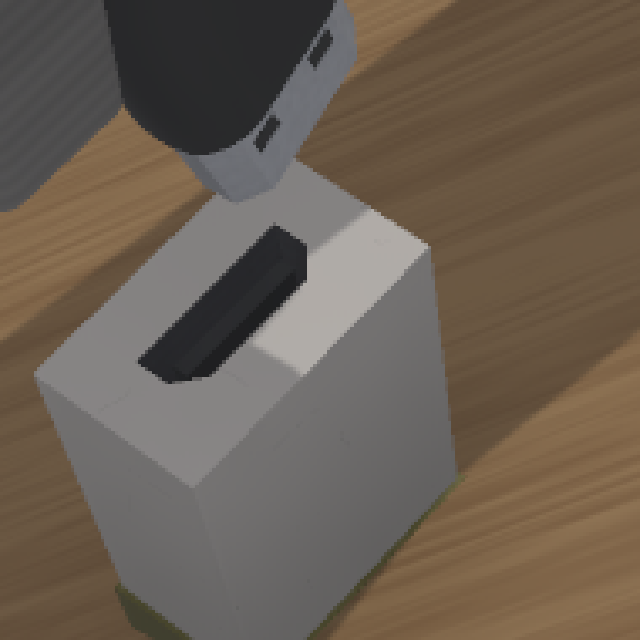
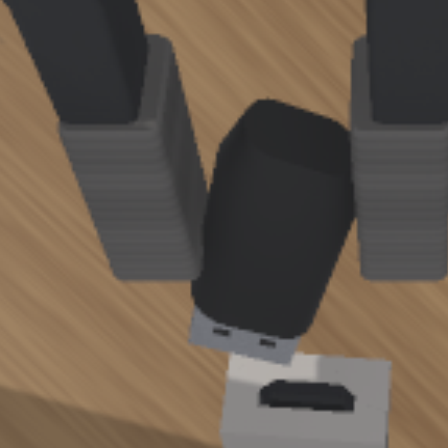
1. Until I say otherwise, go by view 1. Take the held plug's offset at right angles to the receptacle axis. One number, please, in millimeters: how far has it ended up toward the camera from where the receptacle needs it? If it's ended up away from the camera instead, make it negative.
-5.4 mm

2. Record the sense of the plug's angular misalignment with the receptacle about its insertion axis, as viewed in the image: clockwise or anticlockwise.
anticlockwise

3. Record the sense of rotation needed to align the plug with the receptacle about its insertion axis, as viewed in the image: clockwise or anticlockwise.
clockwise

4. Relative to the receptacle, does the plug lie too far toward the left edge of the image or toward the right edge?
It lies too far toward the right edge.

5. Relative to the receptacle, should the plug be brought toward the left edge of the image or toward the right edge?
It should be brought toward the left edge.

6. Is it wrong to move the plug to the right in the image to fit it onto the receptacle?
Yes

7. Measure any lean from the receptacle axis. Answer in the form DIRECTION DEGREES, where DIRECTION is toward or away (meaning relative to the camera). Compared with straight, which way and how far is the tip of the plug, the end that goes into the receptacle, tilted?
away 9.7

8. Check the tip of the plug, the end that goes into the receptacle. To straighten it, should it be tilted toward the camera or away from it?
Toward the camera

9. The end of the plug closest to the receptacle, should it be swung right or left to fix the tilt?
It should be swung left.

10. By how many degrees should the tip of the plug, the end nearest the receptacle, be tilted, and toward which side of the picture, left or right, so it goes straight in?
14.8° to the left

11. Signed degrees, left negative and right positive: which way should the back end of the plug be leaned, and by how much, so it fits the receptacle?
+14.8°
